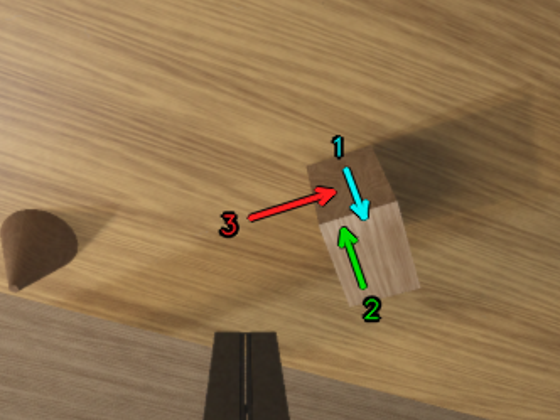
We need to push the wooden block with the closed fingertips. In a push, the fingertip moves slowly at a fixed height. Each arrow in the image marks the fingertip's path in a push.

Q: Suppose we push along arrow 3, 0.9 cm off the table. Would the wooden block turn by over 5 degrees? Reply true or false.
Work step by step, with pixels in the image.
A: The push goes from (250, 217) to (332, 192).
In the image, it goes mostly right.
The center of mass is at (360, 224). Projected to the push's height, it's at (353, 204).
The push's line passes above the center of mass.
Pushing right, above the center of mass, turns it clockwise.
Answer: true
